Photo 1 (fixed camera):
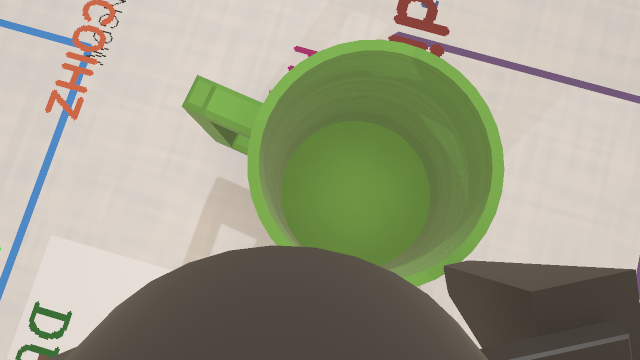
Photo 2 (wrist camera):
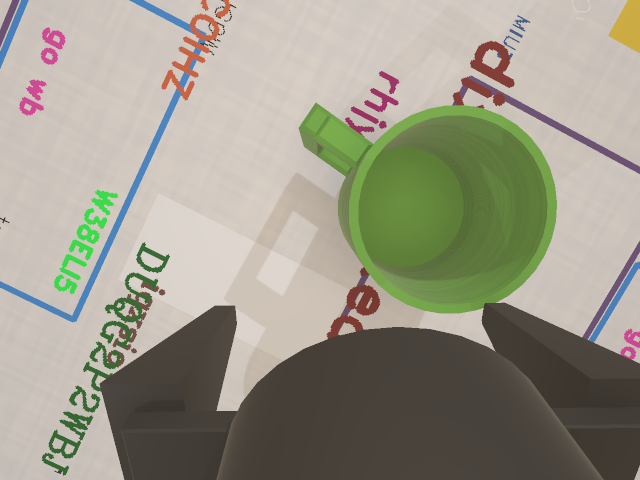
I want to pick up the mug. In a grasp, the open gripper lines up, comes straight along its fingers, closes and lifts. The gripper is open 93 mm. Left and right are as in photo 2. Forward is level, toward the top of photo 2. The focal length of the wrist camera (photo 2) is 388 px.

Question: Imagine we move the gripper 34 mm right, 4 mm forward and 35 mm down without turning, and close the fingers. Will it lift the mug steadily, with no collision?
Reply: No

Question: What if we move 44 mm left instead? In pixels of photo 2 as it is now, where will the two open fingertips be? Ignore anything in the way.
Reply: (119, 314) and (365, 312)

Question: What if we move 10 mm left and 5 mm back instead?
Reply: (211, 328) and (457, 326)

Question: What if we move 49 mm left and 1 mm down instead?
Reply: (109, 313) and (353, 311)

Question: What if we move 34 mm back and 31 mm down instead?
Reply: (251, 367) and (452, 365)

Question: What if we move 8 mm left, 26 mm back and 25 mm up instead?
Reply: (197, 416) and (488, 413)

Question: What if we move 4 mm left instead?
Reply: (226, 314) and (473, 312)
